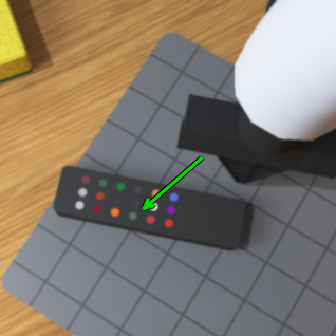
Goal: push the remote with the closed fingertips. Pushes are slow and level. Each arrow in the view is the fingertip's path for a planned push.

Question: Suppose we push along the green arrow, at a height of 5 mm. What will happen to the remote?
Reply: It slides along with almost no turn.
